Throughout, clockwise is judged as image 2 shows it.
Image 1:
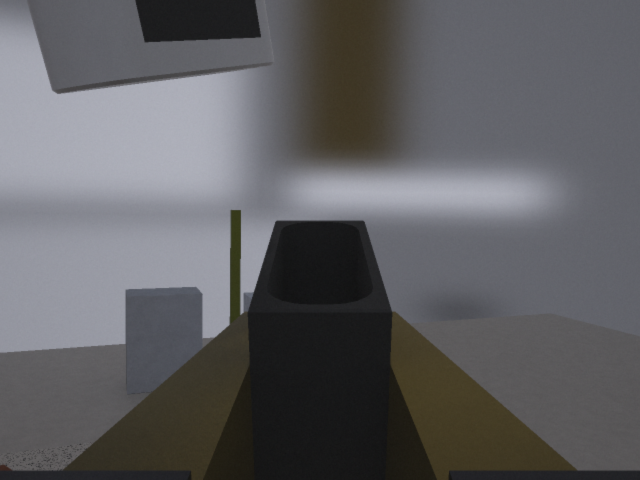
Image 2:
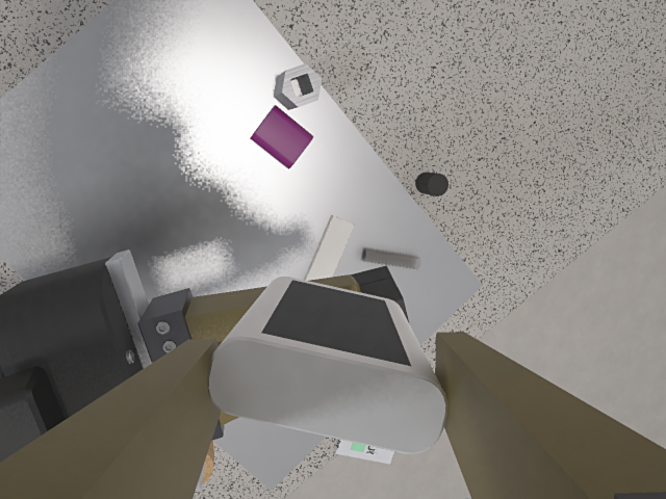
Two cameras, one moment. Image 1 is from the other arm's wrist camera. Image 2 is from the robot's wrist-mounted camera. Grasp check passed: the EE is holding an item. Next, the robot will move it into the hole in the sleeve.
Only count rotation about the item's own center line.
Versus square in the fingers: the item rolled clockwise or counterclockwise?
Clockwise
